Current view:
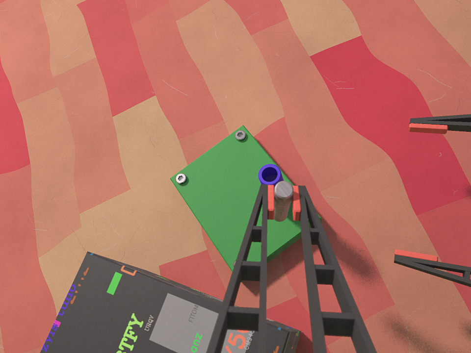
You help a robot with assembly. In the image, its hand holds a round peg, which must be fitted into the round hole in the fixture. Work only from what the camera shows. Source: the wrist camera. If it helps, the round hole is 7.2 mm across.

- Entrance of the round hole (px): (269, 174)
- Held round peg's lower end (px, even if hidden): (279, 214)
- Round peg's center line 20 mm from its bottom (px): (282, 199)
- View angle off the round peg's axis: 16°
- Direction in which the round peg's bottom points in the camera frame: [0.05, 0.36, 0.93]
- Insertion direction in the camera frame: [0.22, 0.35, 0.91]
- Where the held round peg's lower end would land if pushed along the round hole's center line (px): (280, 217)
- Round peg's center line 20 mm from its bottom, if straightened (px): (273, 200)
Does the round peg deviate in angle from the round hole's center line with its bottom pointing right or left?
Left
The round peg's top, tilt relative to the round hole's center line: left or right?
Right
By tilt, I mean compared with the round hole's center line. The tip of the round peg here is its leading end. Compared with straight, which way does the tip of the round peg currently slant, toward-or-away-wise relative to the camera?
Away from the camera
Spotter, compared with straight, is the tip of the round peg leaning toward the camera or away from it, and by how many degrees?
Away from the camera, 3°
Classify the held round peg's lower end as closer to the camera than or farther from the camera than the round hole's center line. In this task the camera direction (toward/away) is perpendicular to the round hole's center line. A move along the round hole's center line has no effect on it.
Closer
